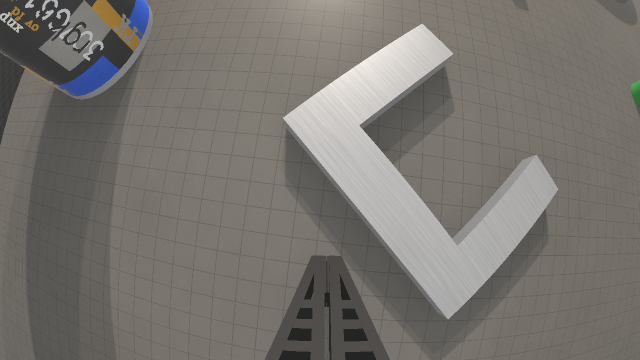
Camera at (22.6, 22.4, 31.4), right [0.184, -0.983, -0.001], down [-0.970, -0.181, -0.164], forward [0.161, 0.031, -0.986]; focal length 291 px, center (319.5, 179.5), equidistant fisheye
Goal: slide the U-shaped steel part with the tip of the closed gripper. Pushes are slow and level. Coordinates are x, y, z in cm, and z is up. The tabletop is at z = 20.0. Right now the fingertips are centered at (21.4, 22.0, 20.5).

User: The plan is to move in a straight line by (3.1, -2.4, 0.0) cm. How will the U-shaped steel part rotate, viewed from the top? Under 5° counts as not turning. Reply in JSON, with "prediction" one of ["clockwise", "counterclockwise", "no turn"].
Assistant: {"prediction": "no turn"}

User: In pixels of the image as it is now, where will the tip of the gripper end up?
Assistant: (400, 193)

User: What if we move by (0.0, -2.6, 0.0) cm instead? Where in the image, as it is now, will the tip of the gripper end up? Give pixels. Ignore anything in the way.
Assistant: (393, 273)
